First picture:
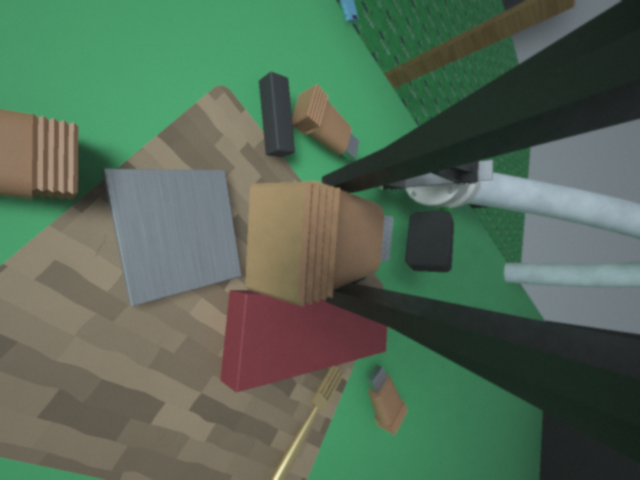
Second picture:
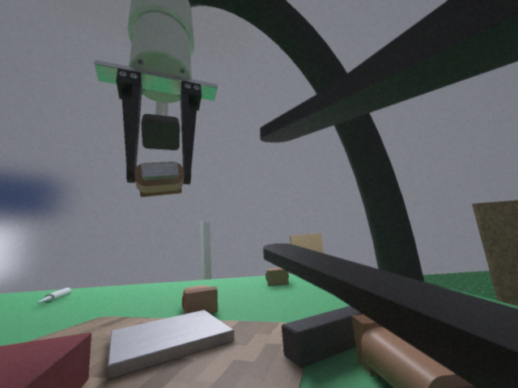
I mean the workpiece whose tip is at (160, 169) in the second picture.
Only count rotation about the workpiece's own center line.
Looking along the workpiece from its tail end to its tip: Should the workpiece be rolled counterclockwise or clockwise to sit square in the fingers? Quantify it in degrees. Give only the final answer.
Counterclockwise, 7°

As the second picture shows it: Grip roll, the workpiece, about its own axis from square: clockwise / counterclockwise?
Counterclockwise

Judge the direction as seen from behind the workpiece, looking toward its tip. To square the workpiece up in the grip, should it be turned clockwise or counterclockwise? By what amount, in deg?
Counterclockwise, 7°

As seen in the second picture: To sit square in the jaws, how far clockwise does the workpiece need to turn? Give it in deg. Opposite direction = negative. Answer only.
7

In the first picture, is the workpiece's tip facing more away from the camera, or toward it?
Away
